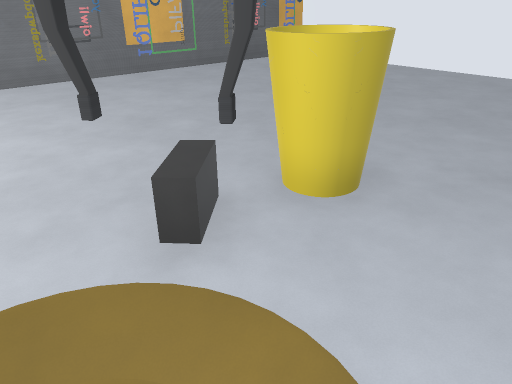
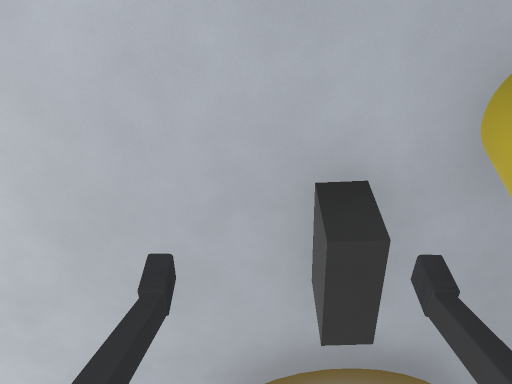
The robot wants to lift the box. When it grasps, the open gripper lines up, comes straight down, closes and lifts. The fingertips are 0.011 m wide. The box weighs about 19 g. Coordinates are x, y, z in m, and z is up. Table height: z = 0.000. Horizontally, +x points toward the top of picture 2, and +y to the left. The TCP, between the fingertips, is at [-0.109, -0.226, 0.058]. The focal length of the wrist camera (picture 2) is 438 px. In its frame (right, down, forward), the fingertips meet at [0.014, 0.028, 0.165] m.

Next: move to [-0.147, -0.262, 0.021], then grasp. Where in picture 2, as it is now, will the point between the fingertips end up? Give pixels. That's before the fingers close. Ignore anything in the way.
[358, 268]

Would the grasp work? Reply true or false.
true

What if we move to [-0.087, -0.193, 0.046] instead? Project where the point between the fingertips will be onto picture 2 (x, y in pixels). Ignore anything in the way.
[206, 201]

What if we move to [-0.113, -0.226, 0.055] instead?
[293, 268]
